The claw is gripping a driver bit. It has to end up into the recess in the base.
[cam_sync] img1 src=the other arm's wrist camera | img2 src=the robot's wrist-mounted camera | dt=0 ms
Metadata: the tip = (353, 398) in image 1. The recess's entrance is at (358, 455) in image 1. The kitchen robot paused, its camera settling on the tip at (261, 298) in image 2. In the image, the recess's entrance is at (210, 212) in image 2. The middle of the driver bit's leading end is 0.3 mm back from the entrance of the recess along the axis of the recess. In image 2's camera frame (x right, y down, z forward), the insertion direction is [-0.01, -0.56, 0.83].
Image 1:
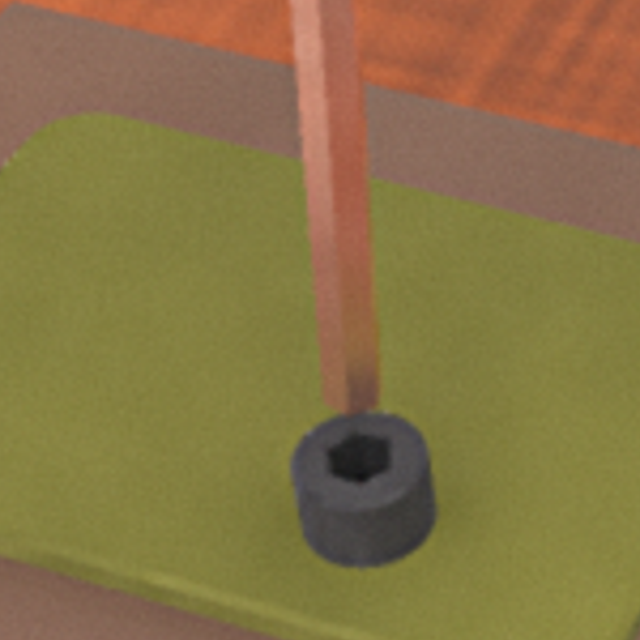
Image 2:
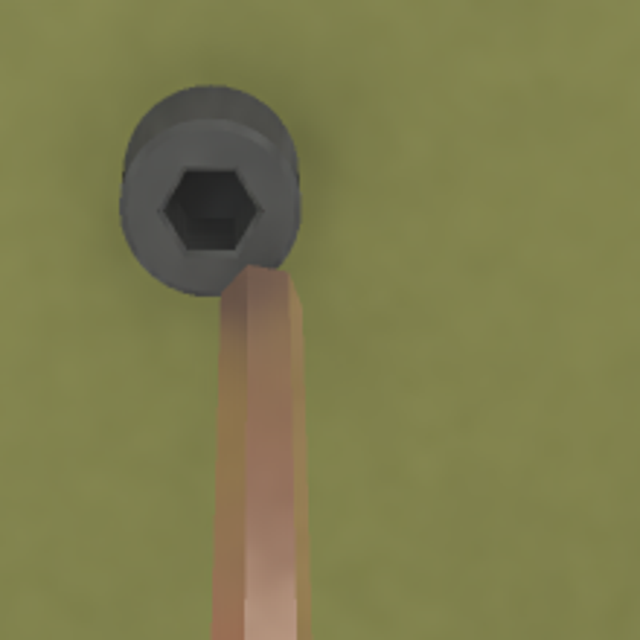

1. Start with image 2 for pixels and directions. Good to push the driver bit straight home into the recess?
No. Tilt the driver bit's tail end 6.6 deg towards the camera, pivoting on its tip. Twist it 11.0 deg counterclockwise, as seen from its tail end. Move the driver bit 2.6 mm left and 4.5 mm towards the camera. Then slide it straight in.
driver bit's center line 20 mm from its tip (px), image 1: (336, 158)
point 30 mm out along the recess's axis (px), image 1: (299, 110)
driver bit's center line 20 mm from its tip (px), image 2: (261, 506)
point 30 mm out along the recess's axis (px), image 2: (206, 460)
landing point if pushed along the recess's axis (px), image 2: (261, 296)
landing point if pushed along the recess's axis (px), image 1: (354, 402)
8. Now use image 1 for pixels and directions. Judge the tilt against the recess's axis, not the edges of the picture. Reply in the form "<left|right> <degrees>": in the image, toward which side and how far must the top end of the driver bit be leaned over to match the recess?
left 4.2
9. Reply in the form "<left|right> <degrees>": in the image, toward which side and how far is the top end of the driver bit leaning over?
right 4.2
